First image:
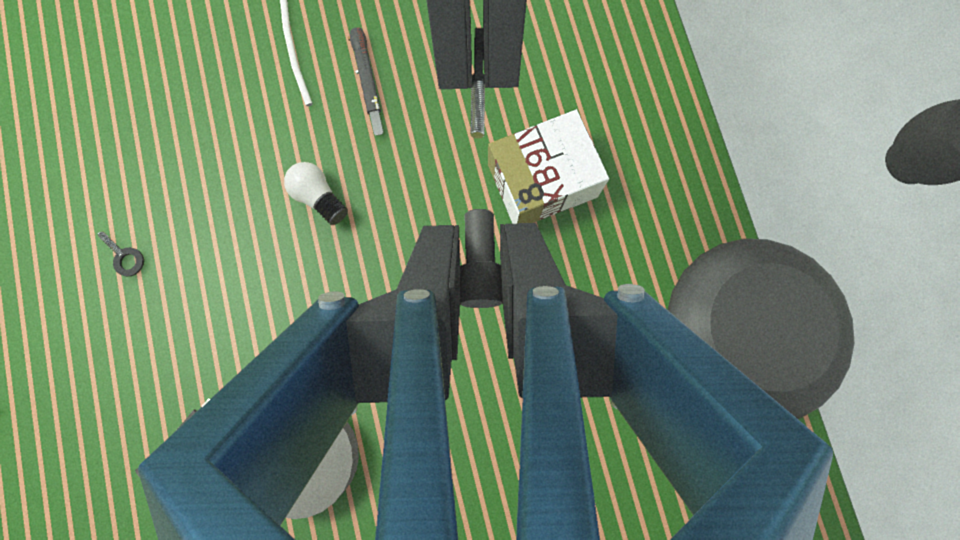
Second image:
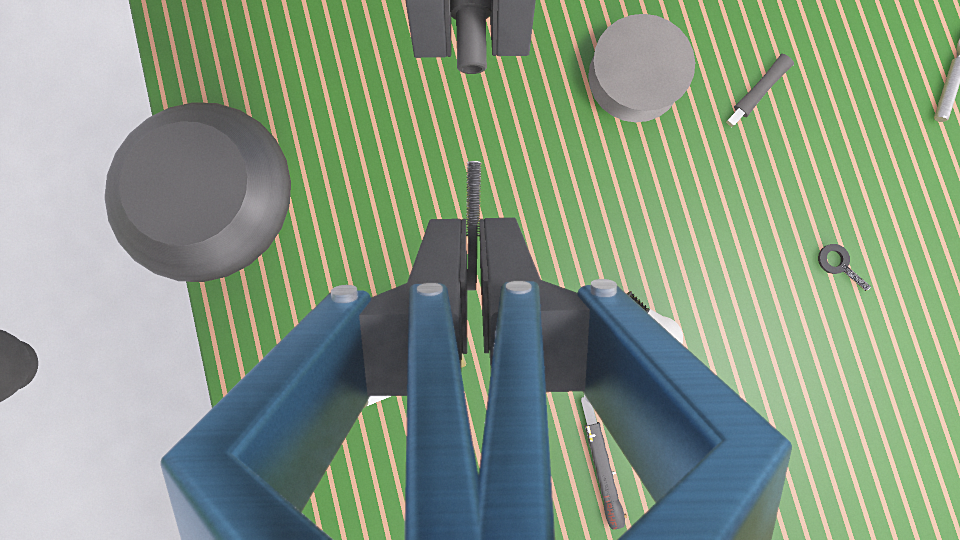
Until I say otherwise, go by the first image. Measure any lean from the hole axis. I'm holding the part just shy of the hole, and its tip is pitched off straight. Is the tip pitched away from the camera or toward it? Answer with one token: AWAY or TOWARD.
TOWARD
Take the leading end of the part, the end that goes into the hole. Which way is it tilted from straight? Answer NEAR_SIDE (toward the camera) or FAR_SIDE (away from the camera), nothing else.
NEAR_SIDE
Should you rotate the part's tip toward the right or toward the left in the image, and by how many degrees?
Toward the right, 2°
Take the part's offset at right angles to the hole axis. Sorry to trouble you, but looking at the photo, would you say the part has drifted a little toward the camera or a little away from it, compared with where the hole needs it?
away
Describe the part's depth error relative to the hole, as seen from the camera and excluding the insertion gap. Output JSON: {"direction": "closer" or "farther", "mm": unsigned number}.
{"direction": "farther", "mm": 2.0}
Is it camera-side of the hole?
No.
